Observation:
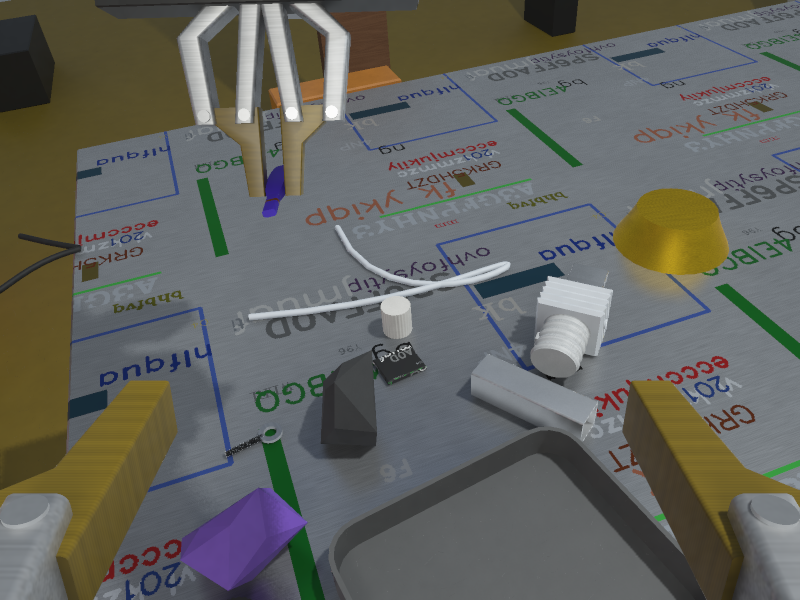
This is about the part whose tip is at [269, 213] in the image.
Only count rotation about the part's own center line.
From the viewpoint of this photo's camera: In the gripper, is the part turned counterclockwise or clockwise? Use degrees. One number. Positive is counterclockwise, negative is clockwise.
12
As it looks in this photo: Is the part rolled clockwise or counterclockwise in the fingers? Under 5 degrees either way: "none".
Counterclockwise
